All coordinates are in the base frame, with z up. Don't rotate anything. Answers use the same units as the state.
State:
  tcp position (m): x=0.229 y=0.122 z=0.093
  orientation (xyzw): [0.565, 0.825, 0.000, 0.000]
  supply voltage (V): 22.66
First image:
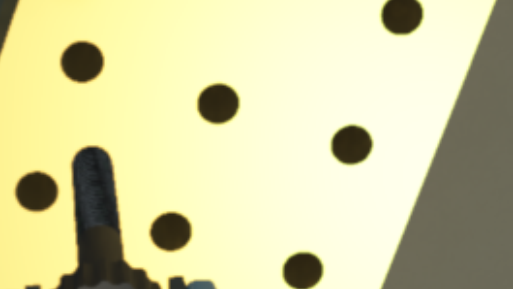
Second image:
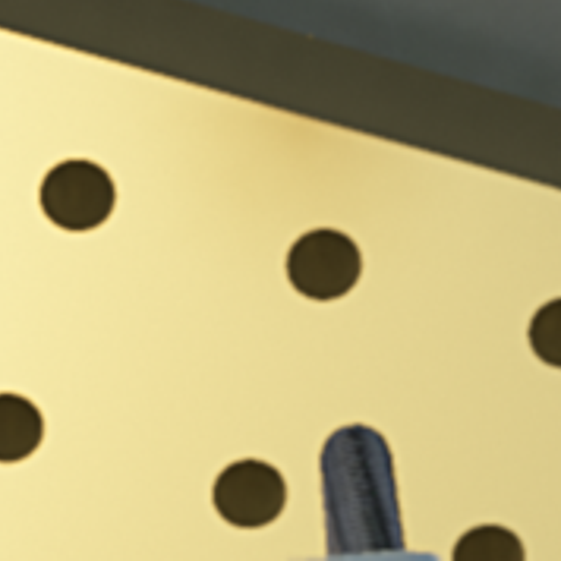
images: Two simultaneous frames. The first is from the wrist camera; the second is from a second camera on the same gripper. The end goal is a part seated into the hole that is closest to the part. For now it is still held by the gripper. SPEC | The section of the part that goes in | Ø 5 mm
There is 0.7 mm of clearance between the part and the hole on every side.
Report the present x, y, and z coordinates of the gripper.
x=0.229 y=0.122 z=0.093
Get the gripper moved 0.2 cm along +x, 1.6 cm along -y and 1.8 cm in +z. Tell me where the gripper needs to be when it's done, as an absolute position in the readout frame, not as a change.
x=0.231 y=0.106 z=0.111
